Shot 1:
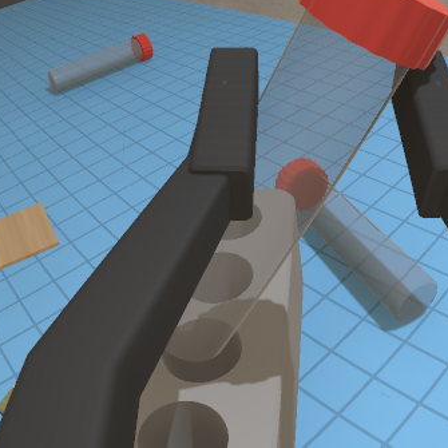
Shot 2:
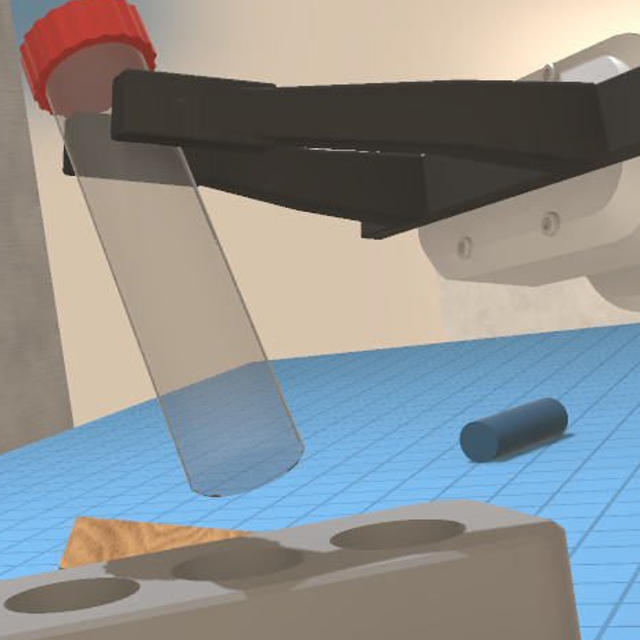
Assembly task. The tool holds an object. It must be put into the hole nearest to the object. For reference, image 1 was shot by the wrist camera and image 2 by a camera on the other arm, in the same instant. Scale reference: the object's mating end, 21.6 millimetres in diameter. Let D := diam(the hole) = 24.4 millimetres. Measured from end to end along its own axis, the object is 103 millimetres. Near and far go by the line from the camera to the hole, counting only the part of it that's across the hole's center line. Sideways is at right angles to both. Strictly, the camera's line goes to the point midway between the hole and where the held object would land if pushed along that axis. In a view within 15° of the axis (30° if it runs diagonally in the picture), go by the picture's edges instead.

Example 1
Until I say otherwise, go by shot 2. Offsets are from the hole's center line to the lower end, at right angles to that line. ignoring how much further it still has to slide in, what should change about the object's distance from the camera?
make it closer

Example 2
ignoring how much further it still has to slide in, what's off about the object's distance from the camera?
it's too far

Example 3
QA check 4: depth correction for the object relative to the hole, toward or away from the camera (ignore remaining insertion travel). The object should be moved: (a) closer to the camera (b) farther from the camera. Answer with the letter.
a

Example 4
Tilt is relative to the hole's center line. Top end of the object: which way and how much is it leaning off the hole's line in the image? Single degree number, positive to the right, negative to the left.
-12°

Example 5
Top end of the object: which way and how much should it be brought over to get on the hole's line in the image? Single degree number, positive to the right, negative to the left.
12°

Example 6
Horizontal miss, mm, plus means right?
4.5 mm

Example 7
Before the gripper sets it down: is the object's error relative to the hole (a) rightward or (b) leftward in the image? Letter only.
a

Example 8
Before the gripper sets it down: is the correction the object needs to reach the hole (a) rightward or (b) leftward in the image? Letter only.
b

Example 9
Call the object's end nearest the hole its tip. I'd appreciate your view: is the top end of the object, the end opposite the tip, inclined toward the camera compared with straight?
No
